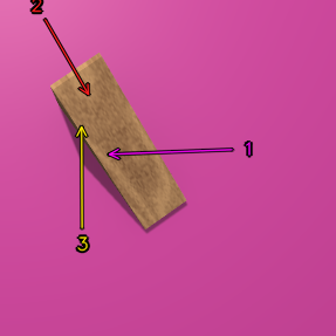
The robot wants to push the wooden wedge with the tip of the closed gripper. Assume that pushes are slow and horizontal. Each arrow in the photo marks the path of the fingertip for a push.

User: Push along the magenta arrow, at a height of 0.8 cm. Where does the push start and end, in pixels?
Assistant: From (232, 149) to (109, 154)

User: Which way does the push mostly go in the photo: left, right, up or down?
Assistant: left

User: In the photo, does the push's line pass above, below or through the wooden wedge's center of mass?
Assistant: Below it

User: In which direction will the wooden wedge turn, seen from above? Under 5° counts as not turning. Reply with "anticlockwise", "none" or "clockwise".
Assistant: clockwise
